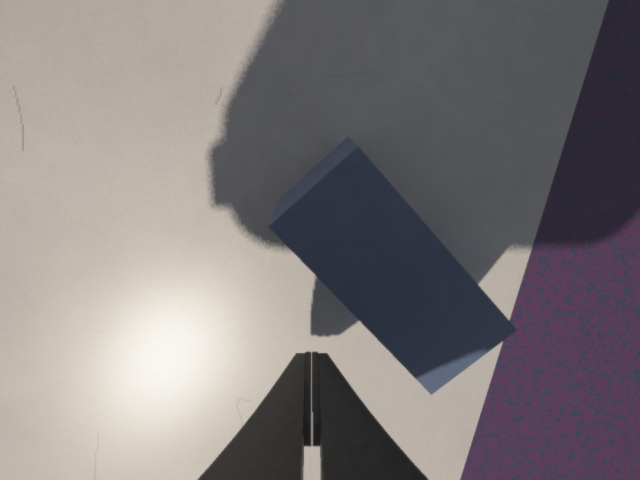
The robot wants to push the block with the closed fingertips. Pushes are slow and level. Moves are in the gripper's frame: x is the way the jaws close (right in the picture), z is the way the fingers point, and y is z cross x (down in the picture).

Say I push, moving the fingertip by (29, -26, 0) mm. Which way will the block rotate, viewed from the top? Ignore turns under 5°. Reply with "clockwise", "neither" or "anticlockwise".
anticlockwise
